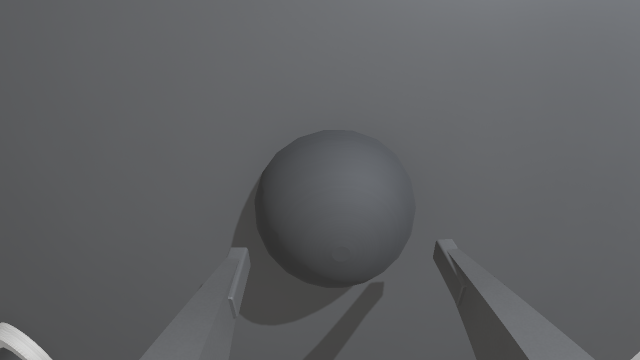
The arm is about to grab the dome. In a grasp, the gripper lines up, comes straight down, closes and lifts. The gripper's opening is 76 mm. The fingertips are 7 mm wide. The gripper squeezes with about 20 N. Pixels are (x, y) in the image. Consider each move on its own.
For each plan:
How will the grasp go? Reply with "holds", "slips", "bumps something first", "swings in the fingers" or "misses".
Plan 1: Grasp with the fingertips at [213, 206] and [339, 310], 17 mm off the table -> slips
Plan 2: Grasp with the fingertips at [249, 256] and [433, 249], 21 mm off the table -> slips
